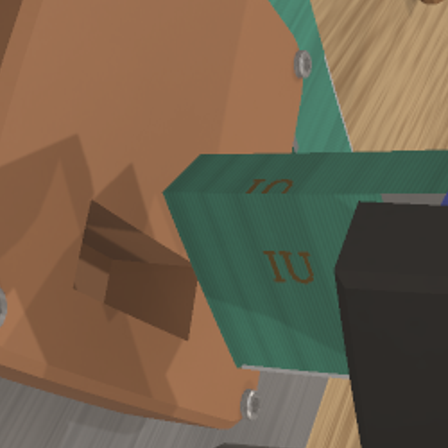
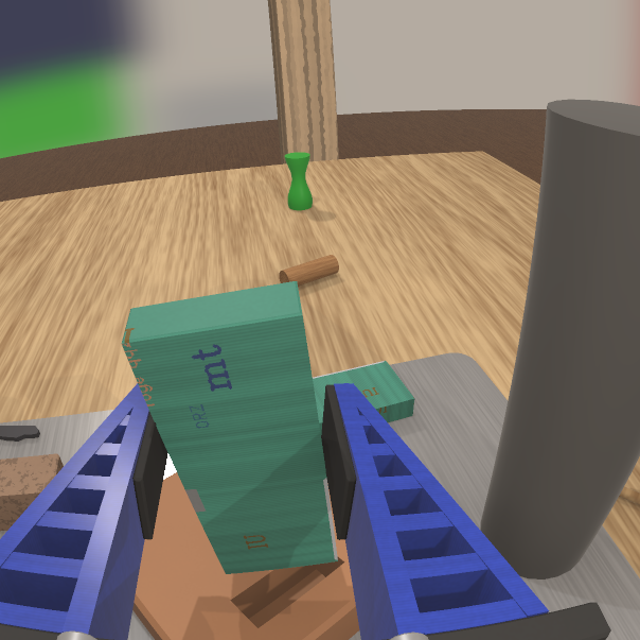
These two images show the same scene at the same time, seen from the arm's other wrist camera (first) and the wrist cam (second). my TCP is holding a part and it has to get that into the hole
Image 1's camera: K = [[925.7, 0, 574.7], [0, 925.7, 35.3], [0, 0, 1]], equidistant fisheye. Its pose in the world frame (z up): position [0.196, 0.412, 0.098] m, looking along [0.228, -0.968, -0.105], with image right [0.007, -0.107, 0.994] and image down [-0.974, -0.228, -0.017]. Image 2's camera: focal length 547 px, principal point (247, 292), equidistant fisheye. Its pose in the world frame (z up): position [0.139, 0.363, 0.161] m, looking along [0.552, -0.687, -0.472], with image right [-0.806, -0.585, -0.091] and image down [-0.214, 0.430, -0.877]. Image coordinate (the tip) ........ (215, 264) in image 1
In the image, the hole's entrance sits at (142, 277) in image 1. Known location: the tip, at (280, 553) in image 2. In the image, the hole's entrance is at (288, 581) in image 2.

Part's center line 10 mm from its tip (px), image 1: (274, 267)
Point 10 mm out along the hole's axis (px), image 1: (201, 283)
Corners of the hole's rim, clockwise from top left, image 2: (230, 600), (316, 538), (344, 562), (257, 628)
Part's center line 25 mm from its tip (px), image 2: (266, 504)
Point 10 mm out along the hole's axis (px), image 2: (287, 563)
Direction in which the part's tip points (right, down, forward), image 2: [0.18, 0.82, 0.55]
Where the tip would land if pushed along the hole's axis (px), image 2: (282, 575)
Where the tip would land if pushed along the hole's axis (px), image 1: (146, 258)

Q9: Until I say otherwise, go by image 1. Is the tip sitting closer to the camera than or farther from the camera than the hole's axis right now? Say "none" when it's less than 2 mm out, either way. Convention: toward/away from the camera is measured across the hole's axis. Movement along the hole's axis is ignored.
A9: none

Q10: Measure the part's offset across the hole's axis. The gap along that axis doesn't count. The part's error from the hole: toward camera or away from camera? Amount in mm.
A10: Away from camera, 1 mm.

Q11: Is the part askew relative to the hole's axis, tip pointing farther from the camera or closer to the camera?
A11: Farther

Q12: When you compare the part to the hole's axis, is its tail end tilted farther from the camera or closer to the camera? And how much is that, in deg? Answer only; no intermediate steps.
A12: 8° closer

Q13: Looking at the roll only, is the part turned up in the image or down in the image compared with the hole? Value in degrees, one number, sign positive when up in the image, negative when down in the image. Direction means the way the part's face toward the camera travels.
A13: 38

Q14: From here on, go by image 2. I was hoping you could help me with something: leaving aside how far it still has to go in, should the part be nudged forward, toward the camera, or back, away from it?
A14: forward

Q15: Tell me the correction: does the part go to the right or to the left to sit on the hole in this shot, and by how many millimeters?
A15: To the right, 2 millimeters

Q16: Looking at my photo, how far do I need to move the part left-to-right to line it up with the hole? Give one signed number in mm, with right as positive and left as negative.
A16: +2 mm
